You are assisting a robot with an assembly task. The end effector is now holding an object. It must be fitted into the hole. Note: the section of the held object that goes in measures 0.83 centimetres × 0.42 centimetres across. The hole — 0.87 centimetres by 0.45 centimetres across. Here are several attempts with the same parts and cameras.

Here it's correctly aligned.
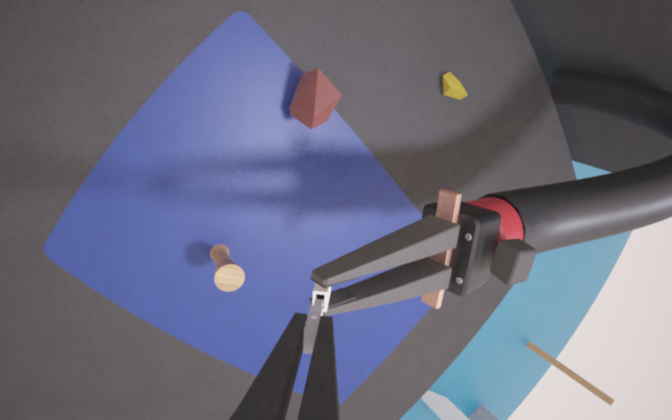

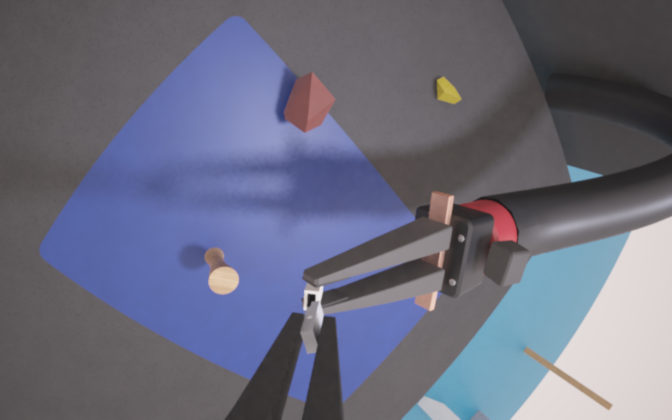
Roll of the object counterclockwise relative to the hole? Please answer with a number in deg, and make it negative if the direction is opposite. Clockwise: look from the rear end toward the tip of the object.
+17.8

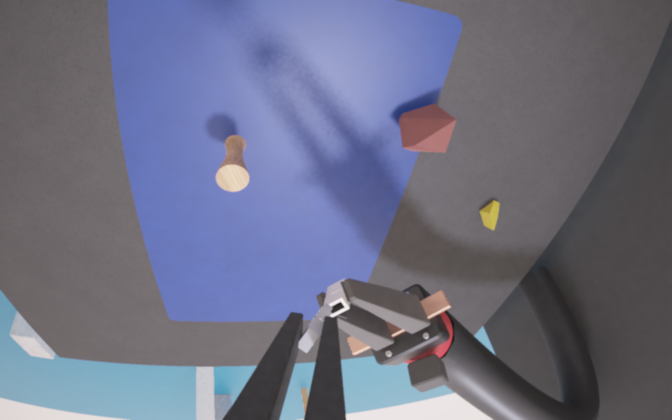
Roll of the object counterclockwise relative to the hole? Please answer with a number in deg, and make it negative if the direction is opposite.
+25.9
